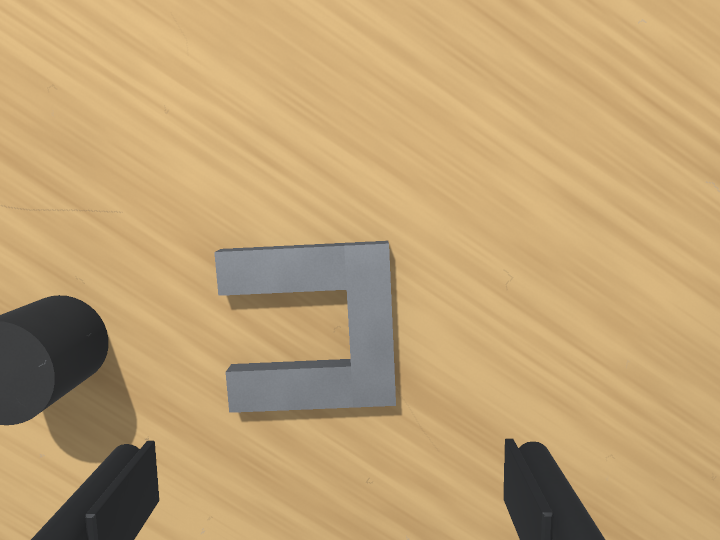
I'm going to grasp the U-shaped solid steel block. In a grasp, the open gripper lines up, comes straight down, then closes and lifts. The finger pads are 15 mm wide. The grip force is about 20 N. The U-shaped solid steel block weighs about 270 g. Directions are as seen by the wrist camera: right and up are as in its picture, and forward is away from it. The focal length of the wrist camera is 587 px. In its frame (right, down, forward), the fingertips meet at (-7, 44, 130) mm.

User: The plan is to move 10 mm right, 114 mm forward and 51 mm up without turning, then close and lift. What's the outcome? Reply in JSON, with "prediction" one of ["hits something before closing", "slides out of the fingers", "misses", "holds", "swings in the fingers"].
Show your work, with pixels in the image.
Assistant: Open fingertips: (275, 254) and (460, 251)
Their height above the table: 7 mm
Way in: a finger hits the U-shaped solid steel block at (273, 249).
Answer: {"prediction": "hits something before closing"}
